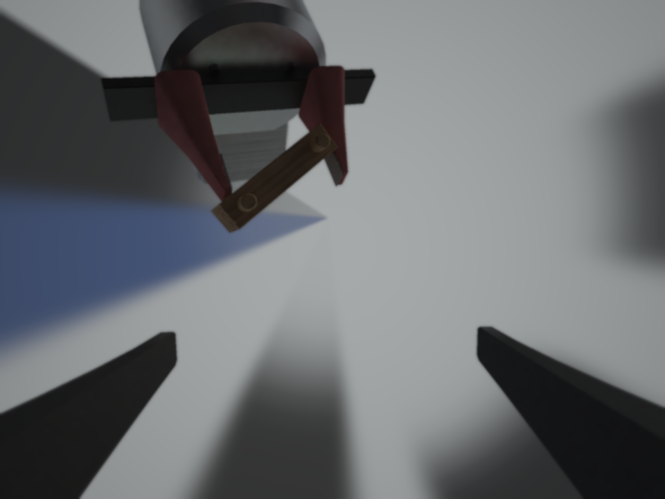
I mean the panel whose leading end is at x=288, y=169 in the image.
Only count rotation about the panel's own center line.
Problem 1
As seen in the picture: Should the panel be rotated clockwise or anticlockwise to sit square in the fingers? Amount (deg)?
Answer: clockwise, 30 degrees
